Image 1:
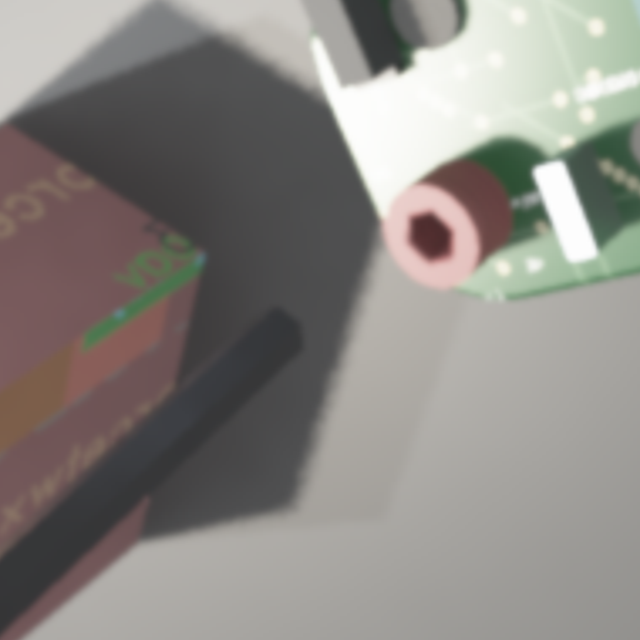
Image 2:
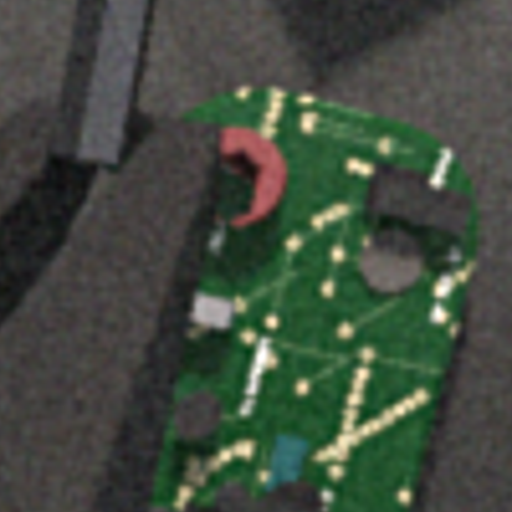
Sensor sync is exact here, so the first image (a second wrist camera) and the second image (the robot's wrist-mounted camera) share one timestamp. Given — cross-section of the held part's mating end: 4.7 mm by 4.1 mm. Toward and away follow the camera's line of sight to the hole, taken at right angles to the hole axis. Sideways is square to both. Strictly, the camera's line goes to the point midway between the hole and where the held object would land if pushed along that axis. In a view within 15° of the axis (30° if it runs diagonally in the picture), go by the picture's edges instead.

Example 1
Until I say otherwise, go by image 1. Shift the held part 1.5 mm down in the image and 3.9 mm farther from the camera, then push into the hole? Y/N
No. Swing the held part's tail end 3.9° up in the image, pivoting on its tip. Turn it 5.8° clockwise, as seen from its tail end. Then make that move, and slide it straight in.
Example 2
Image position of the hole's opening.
(430, 237)
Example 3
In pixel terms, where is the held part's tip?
(283, 328)
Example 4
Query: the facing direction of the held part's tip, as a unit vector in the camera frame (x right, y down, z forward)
[0.48, -0.59, 0.65]
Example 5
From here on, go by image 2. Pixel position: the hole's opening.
(236, 175)
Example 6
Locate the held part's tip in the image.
(232, 197)
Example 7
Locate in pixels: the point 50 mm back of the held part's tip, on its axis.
(116, 134)
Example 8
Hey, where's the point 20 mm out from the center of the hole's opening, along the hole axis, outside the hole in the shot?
(220, 161)
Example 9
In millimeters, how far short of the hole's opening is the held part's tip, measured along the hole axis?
26.1 mm
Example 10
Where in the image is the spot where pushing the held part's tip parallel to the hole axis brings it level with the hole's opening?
(251, 211)
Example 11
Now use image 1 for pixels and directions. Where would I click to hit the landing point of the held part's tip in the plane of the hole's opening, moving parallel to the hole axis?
(447, 203)
